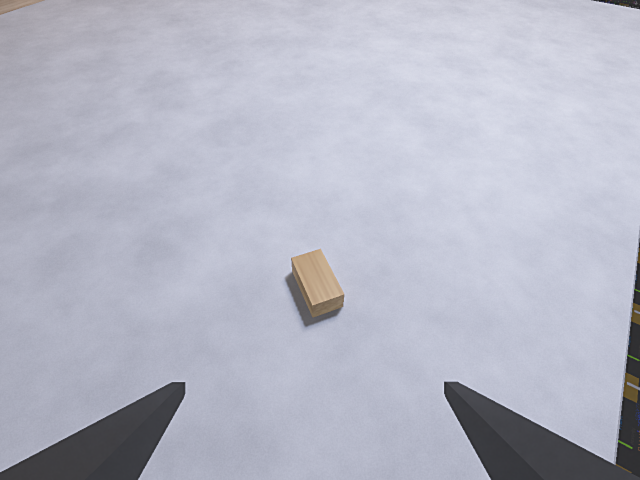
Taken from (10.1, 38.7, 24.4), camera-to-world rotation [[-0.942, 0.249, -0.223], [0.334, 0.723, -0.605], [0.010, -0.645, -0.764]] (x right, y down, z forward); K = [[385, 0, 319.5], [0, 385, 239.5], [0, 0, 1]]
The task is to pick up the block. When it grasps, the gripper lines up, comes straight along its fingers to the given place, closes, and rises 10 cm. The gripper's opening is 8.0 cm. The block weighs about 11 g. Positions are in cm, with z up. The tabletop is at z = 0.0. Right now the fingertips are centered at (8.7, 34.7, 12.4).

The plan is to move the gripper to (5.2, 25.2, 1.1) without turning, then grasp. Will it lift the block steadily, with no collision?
Yes

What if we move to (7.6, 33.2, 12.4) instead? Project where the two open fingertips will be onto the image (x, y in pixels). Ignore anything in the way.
(213, 333) and (448, 333)

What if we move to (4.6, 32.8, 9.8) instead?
(295, 332) and (488, 332)

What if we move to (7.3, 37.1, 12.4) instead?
(246, 453) and (532, 451)

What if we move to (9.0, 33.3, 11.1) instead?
(180, 363) and (405, 363)
